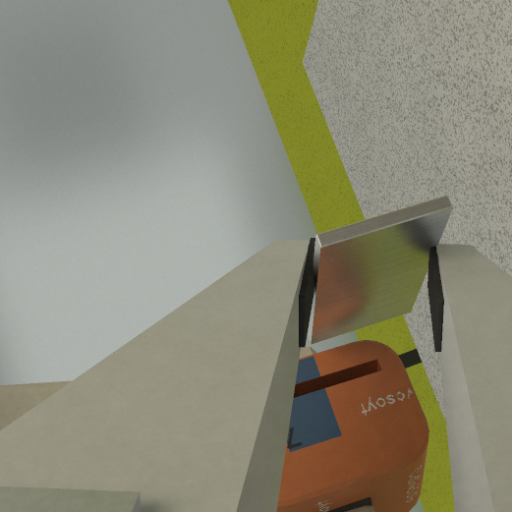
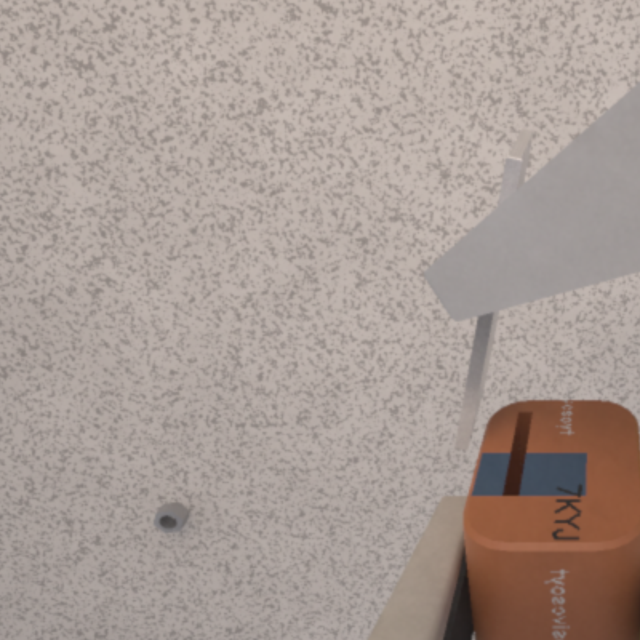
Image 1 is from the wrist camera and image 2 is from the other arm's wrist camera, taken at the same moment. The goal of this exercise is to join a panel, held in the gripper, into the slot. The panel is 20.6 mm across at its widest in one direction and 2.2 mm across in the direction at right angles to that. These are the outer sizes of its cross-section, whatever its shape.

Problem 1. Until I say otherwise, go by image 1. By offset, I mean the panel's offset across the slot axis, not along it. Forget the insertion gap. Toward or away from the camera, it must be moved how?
Toward the camera

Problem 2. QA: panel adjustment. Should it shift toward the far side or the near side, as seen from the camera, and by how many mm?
Near side, 12 mm

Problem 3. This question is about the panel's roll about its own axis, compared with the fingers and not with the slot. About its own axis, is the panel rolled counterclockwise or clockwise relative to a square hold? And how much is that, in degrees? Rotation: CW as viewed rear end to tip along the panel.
Counterclockwise, 21.7°

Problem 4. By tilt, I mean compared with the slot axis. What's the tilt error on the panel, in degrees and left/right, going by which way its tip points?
4.0° left

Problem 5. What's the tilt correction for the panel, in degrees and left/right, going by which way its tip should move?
4.0° right

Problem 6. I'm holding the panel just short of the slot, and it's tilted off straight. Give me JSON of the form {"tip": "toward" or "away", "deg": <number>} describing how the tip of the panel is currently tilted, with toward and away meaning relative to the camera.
{"tip": "away", "deg": 12.3}

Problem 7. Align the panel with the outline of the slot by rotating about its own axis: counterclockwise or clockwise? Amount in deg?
Clockwise, 1.1°
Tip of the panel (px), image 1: [359, 323]
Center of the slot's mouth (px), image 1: [326, 381]
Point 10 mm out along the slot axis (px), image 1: [325, 355]
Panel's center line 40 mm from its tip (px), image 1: [379, 243]
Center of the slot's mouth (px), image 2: [518, 449]
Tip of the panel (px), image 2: [471, 412]
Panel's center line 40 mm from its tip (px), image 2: [511, 198]
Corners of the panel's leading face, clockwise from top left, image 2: [474, 379], [485, 381], [467, 451], [454, 449]
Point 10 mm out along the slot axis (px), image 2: [515, 397]
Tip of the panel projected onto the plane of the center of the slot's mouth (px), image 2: [471, 414]
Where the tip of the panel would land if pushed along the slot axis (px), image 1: [359, 324]

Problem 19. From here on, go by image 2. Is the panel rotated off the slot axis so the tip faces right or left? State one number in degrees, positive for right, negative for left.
-12.7

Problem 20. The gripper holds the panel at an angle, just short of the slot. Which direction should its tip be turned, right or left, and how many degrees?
Right, 12.7 degrees
